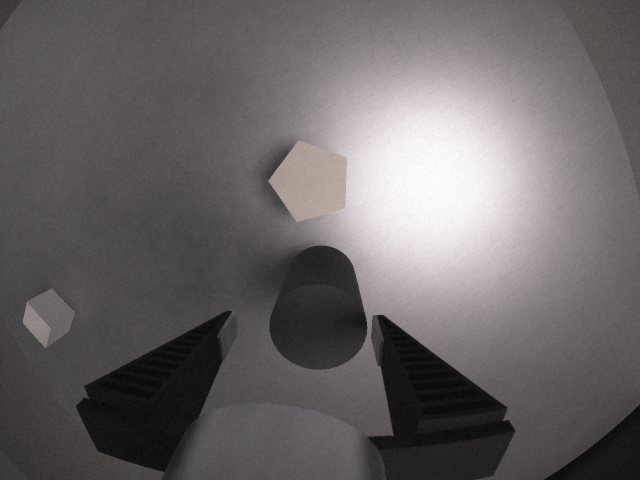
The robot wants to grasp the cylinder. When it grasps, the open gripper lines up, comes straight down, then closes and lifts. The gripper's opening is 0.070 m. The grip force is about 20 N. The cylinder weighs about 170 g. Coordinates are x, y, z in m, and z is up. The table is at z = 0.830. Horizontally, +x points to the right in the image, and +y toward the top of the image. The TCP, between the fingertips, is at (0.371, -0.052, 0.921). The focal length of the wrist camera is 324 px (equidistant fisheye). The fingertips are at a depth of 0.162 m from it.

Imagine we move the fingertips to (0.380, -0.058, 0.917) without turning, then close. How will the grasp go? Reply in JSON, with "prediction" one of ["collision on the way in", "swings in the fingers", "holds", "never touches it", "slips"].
{"prediction": "never touches it"}

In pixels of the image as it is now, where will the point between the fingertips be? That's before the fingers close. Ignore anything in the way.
(320, 332)
